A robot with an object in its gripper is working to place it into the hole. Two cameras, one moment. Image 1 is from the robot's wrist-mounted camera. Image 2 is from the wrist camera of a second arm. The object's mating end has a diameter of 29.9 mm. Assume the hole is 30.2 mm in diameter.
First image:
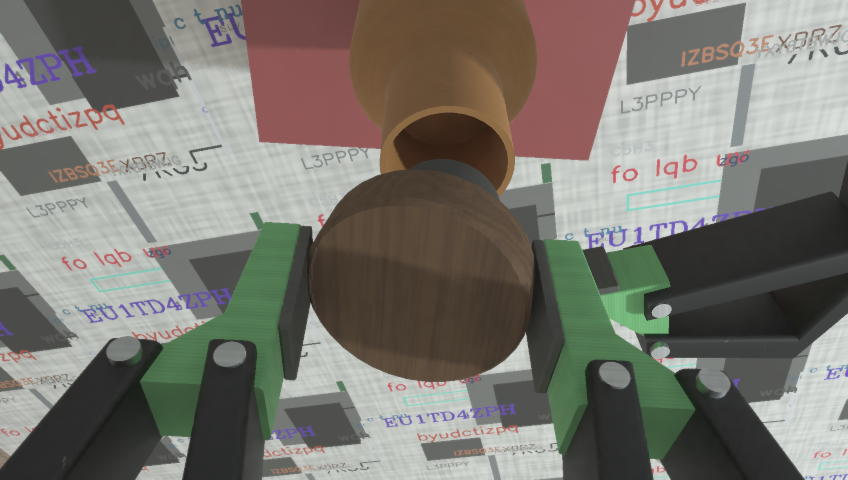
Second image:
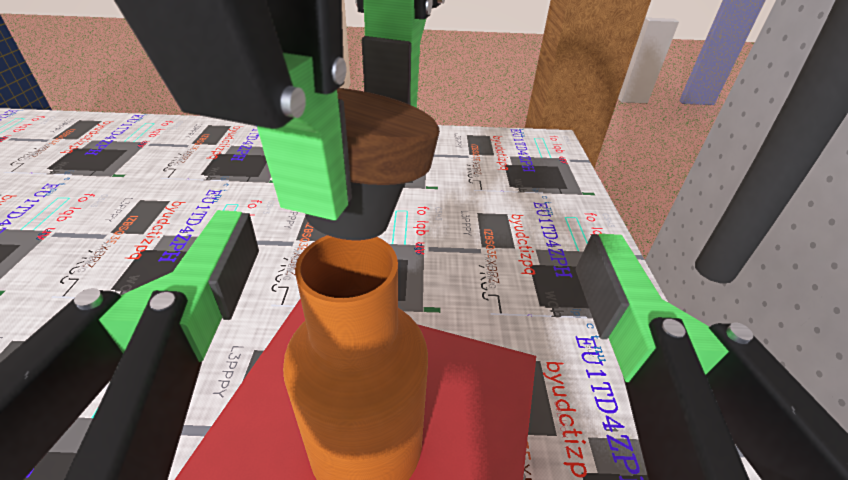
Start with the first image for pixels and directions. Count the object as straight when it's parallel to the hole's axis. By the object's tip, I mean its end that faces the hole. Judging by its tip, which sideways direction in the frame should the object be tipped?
Left
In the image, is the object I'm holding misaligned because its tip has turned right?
Yes
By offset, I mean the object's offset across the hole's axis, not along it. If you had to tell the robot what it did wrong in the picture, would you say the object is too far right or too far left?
I'd say it's too far left.
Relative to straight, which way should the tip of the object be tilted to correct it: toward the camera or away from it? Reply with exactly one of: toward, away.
toward
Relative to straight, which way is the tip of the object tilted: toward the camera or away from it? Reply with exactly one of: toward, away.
away
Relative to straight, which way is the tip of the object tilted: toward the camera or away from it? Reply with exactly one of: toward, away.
away
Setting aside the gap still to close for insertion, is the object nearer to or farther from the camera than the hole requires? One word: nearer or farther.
nearer
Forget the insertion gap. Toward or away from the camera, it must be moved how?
Away from the camera
